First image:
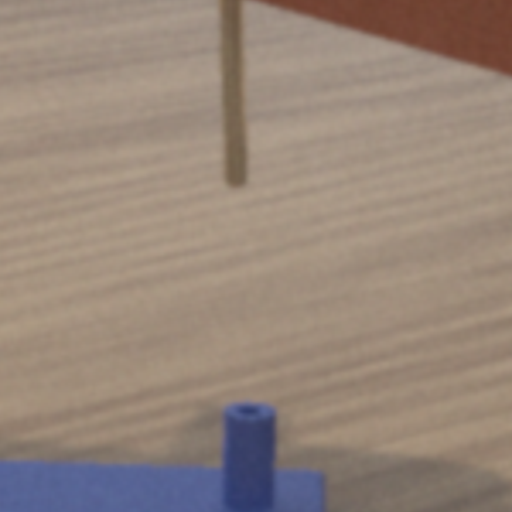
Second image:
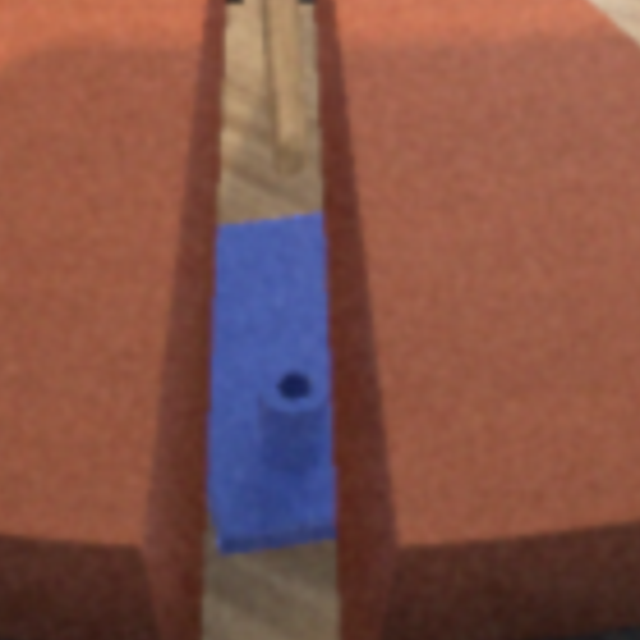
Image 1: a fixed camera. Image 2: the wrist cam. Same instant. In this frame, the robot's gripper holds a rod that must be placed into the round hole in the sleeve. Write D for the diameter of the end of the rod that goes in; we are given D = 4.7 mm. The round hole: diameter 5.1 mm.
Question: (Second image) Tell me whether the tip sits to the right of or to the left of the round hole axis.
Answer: left
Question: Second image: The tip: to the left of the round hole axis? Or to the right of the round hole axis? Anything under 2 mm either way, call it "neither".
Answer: neither
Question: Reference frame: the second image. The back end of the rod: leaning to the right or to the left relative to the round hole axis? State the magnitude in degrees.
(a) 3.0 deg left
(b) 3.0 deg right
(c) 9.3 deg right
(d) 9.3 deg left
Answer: a
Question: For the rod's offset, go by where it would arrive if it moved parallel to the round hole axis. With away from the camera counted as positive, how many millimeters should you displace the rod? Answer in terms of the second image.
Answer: -4 mm
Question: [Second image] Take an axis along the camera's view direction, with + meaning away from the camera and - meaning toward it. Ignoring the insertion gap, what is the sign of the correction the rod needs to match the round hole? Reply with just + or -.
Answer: -
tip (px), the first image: [236, 184]
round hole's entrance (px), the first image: [250, 410]
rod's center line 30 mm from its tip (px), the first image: [232, 34]
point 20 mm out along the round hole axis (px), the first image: [252, 315]
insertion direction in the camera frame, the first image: [-0.07, 0.92, 0.37]
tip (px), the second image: [289, 166]
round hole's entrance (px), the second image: [294, 385]
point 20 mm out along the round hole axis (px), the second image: [295, 310]
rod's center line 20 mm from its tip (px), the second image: [282, 47]
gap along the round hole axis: 47 mm
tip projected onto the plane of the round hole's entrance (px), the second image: [286, 368]
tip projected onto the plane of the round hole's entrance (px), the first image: [231, 410]
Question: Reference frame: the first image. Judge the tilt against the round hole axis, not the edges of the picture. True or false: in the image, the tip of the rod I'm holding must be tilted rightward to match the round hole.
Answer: False
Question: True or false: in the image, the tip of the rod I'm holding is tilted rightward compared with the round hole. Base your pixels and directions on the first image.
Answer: True
